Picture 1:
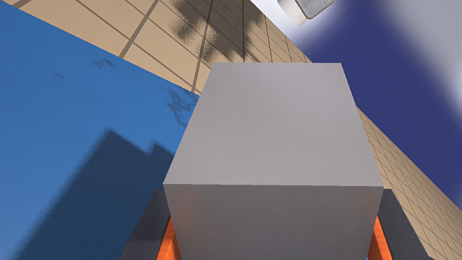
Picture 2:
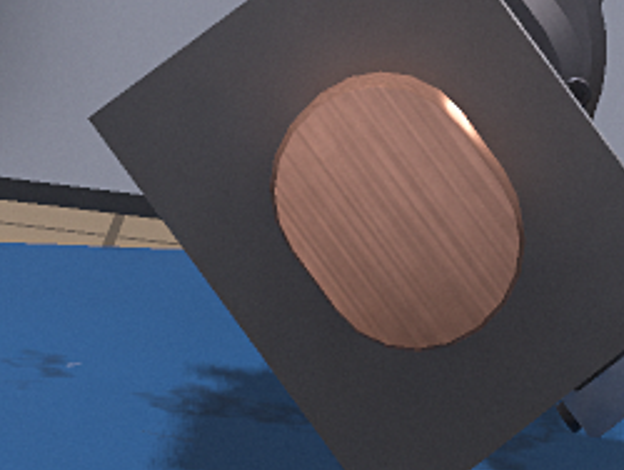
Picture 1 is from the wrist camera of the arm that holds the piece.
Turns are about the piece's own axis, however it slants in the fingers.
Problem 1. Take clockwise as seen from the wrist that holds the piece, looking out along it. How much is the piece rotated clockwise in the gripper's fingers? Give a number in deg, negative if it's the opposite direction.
0
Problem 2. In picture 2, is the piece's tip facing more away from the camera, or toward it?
toward
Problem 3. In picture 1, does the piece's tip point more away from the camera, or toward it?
away
